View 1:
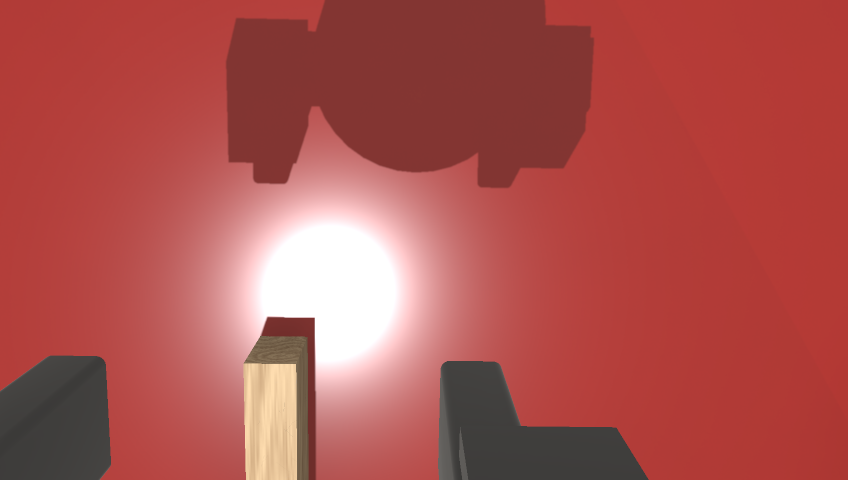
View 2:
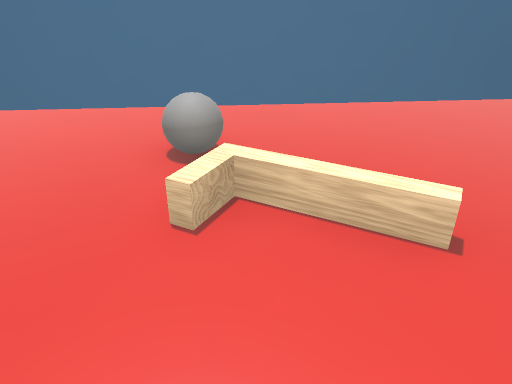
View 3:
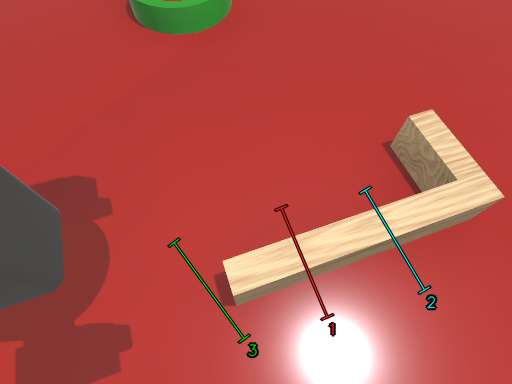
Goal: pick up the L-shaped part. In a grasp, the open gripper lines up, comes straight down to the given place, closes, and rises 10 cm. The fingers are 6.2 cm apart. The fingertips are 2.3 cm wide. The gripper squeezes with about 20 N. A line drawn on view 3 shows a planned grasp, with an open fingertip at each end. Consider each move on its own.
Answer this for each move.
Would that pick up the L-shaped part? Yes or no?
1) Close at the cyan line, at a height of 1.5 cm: Yes
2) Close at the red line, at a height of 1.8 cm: Yes
